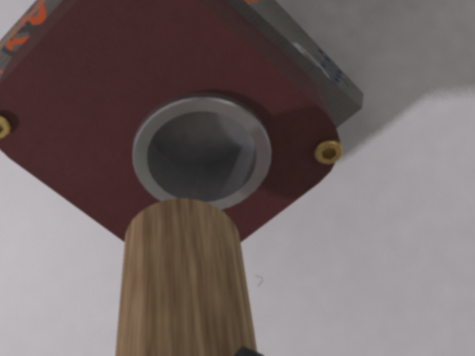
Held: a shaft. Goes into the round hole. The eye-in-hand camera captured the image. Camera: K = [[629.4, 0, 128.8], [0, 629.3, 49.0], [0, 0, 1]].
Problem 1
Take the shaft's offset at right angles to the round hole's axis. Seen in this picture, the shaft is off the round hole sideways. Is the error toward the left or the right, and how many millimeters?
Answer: Toward the left, 4.9 mm
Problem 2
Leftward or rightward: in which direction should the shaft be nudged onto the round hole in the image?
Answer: Rightward
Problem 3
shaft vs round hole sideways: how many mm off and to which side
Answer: 4.9 mm, left
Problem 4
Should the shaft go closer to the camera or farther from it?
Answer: Closer
